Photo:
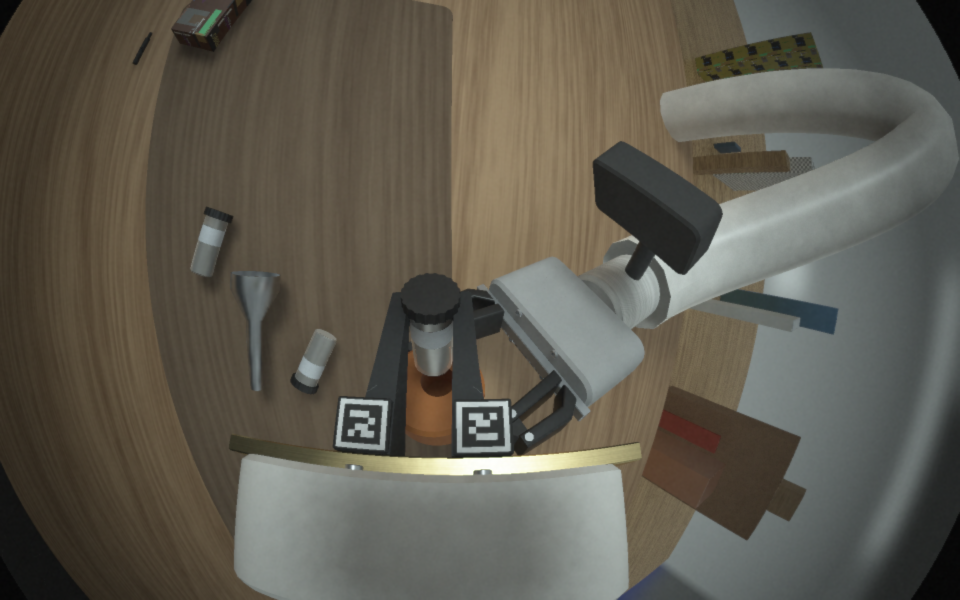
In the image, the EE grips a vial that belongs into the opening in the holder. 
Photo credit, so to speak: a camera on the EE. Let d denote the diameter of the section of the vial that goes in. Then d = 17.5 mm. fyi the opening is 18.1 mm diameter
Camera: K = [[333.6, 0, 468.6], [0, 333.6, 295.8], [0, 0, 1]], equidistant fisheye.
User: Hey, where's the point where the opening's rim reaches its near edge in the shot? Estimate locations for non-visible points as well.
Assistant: (441,396)
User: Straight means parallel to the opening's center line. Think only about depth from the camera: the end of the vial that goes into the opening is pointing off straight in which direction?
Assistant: Toward the camera
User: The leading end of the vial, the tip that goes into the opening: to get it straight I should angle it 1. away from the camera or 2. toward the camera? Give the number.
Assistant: 1
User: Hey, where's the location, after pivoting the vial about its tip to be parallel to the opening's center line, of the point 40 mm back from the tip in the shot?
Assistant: (421,310)
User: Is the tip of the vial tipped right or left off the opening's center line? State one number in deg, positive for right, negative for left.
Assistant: -6
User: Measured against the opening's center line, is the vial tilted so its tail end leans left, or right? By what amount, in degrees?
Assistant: Right, 6 degrees
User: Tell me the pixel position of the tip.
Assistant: (433,361)
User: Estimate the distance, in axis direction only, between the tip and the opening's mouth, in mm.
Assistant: 22.5 mm
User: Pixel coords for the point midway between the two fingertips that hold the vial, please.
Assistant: (432,294)
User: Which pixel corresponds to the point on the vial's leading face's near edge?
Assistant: (436,375)
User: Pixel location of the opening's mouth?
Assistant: (437,380)
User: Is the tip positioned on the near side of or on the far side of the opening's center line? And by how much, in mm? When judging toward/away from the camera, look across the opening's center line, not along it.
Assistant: Near side, 0.1 mm
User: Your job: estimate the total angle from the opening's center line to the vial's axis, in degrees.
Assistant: 8 degrees
